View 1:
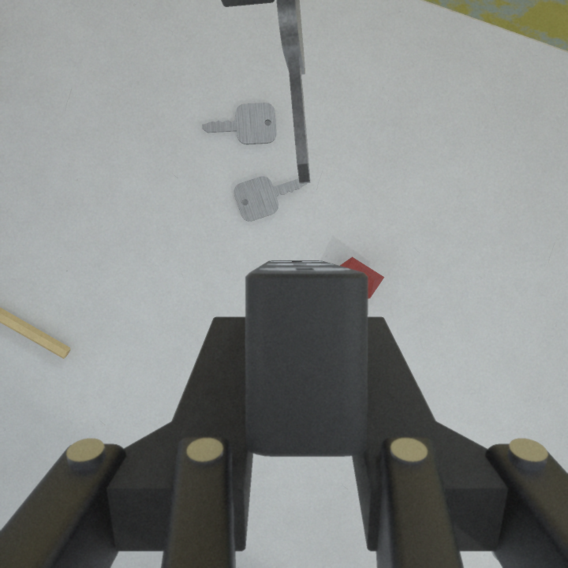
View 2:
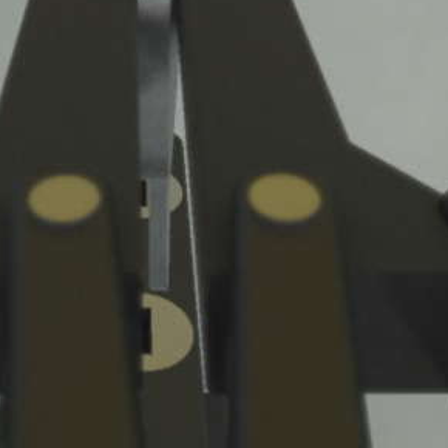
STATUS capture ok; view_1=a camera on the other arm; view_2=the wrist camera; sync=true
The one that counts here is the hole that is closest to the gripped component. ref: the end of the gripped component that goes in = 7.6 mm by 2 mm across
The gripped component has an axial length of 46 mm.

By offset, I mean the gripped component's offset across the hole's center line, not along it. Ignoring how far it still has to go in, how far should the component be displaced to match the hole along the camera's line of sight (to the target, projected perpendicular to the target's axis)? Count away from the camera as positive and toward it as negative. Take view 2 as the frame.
+8.4 mm

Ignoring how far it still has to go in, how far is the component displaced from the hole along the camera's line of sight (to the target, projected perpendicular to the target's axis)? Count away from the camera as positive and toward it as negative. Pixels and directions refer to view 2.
-8.4 mm

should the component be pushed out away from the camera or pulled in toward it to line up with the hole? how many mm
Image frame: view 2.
pushed out away from the camera, 8.4 mm

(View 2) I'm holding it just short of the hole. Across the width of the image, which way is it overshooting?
To the right.

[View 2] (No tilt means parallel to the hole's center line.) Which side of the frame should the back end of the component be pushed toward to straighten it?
Right

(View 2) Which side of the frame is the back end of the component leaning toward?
Left

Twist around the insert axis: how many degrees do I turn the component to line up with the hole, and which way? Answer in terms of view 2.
5°, counterclockwise

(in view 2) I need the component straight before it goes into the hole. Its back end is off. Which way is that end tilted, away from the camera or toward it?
Toward the camera.

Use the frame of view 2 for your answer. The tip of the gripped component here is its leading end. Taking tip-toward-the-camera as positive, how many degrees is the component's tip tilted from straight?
-2 degrees

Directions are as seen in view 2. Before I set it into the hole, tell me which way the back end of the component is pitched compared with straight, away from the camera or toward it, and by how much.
Toward the camera by 2°
